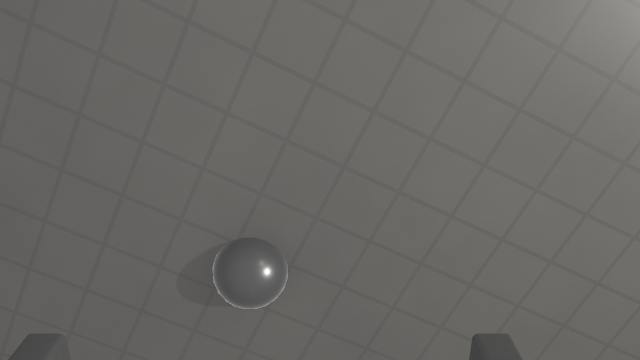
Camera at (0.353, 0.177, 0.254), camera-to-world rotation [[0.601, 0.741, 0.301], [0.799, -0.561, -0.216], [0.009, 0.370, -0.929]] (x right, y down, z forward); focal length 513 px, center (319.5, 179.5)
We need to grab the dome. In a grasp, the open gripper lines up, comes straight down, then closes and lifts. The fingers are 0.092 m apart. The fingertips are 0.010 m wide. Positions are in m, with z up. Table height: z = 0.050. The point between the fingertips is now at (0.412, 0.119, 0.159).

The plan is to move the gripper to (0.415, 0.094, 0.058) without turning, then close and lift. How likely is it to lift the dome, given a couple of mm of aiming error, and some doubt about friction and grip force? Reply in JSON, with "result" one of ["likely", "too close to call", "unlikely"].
{"result": "unlikely"}

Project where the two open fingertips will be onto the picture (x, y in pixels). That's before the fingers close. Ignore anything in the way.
(138, 226) and (354, 227)

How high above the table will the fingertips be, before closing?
0.008 m
